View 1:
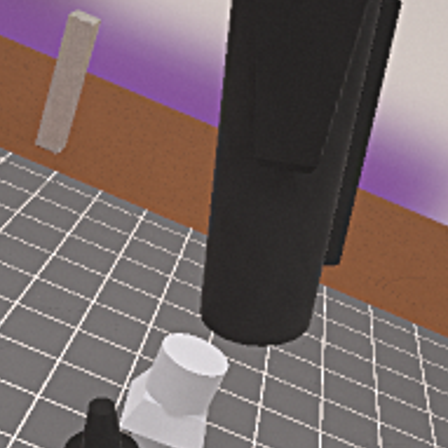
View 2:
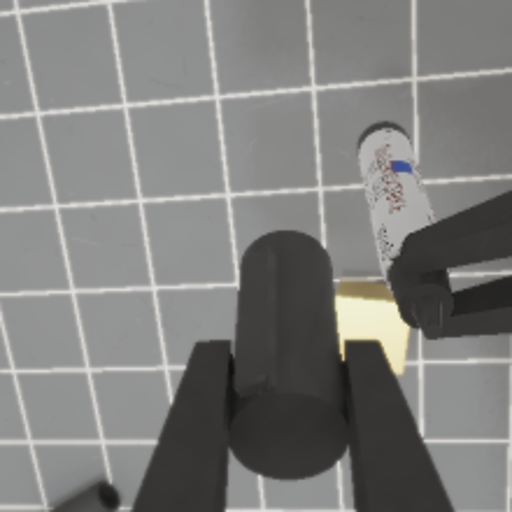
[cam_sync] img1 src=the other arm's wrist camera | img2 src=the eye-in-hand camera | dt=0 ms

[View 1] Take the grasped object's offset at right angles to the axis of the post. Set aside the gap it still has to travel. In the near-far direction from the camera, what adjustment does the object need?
Move it nearer the camera.
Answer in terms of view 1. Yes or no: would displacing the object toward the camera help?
Yes
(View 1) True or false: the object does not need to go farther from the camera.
True
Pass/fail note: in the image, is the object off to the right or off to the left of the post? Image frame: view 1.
Off to the right
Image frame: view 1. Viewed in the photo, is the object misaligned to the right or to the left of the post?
Right
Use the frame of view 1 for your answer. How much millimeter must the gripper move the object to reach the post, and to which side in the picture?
21.2 mm to the left
